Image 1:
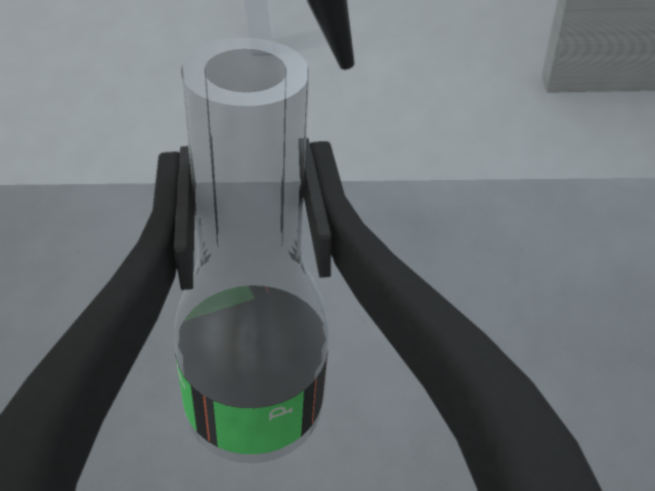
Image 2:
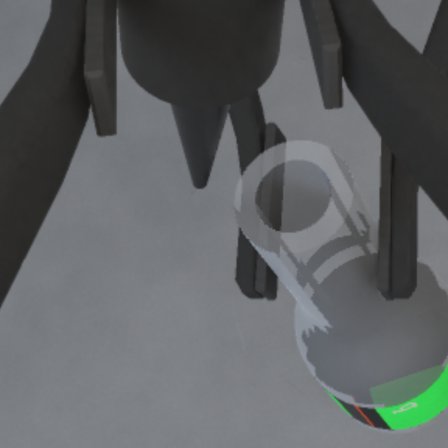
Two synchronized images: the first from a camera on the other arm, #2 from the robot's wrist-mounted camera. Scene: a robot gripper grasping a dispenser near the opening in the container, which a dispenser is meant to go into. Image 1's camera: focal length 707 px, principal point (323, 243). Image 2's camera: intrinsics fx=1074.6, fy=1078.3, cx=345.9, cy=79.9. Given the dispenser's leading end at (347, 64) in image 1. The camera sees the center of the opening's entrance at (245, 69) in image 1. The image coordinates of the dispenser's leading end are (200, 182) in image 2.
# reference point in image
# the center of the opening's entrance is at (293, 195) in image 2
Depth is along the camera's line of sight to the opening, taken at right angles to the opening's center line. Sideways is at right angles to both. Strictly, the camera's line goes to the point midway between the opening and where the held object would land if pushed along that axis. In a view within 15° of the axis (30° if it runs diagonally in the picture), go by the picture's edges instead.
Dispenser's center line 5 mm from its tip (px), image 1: (338, 36)
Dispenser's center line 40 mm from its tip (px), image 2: (201, 19)
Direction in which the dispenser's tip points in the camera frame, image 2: [-0.11, 0.57, 0.81]
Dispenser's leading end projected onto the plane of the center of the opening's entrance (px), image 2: (203, 187)
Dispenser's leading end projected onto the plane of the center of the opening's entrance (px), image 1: (346, 74)

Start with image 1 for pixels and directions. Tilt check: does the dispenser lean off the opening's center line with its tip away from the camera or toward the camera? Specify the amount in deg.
Away, 8°

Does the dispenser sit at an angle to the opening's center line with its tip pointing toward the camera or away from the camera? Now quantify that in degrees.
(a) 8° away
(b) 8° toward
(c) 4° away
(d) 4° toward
a
